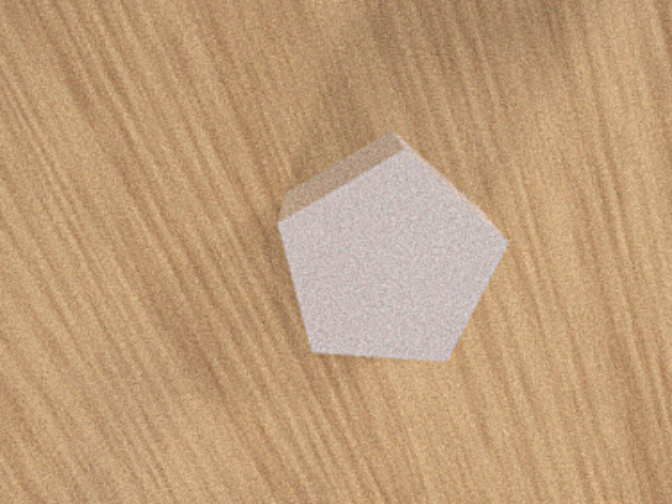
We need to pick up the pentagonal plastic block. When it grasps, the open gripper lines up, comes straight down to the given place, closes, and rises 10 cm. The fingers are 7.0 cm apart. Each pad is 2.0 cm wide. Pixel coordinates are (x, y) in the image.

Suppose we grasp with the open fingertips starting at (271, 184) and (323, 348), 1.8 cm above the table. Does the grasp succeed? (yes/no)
yes
